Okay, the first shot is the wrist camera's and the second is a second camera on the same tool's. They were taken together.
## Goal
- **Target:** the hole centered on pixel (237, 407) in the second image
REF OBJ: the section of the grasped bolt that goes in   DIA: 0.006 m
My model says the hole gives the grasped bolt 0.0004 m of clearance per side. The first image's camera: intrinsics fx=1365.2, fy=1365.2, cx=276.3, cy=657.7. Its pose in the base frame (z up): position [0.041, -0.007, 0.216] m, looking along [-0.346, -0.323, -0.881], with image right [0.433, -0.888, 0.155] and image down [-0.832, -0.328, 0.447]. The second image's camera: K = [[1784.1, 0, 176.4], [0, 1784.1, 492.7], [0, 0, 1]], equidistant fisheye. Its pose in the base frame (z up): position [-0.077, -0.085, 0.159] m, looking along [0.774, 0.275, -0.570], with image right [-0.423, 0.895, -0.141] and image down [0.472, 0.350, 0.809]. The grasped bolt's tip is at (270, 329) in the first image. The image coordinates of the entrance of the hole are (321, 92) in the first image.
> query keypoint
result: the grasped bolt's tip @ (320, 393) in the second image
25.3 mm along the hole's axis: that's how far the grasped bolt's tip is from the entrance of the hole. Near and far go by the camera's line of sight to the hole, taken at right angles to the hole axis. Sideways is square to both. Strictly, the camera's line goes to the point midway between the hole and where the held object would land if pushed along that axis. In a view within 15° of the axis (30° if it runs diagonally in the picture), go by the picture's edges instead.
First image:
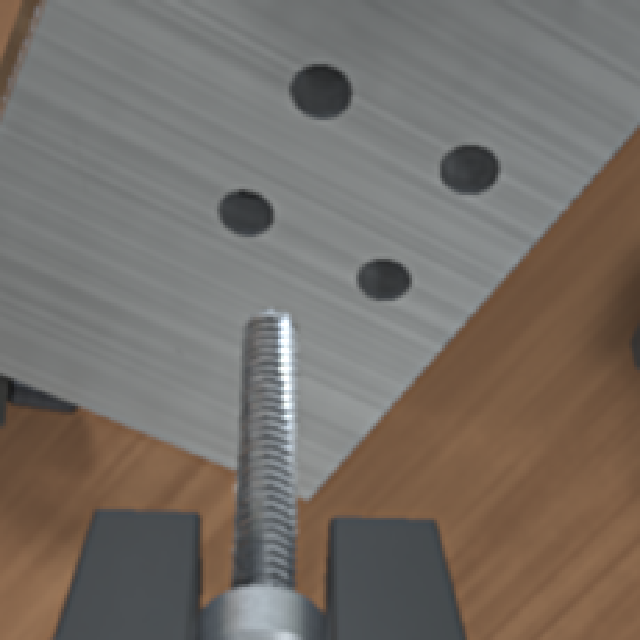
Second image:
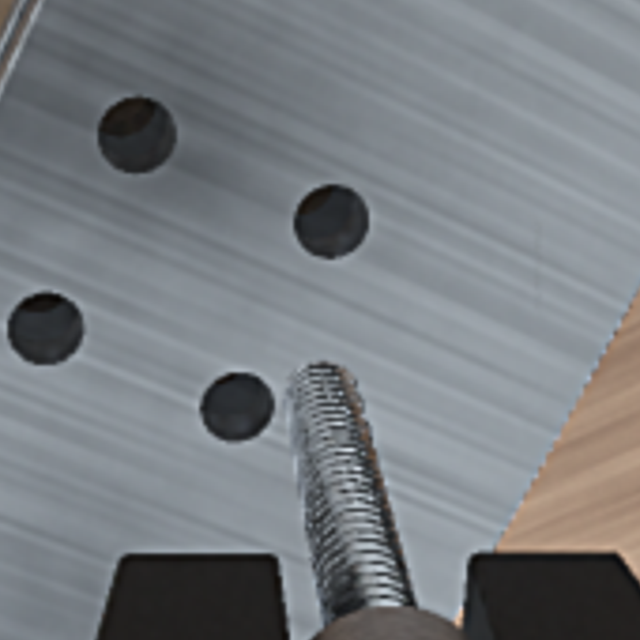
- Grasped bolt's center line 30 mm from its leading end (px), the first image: (264, 545)
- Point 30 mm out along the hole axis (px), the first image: (290, 285)
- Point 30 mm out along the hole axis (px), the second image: (298, 549)
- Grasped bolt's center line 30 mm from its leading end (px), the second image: (366, 602)
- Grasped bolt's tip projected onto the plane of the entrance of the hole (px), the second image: (264, 294)
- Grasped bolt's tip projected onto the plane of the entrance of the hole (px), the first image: (297, 172)
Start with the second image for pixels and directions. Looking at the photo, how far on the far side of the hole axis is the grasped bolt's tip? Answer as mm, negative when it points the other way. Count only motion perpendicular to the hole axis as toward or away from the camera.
-8.7
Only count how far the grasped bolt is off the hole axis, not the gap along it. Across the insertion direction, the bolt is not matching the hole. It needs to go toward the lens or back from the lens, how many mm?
Back from the lens, 8.7 mm.
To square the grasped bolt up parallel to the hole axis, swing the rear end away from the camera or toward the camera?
Toward
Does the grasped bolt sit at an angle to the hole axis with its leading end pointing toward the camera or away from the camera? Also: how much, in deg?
Toward, 1.5 degrees
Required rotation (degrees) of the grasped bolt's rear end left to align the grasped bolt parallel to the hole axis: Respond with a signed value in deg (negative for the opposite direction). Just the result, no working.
-7.0
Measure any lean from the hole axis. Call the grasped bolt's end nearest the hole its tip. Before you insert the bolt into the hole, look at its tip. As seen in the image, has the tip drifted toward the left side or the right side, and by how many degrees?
The right side, 7.0 degrees
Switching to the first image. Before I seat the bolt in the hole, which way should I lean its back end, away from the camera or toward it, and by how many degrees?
Away from the camera, by 5.0 degrees.
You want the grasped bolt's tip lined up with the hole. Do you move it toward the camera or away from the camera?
Toward
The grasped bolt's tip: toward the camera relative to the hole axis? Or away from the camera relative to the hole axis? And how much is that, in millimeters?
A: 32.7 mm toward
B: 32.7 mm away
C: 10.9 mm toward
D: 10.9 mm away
D
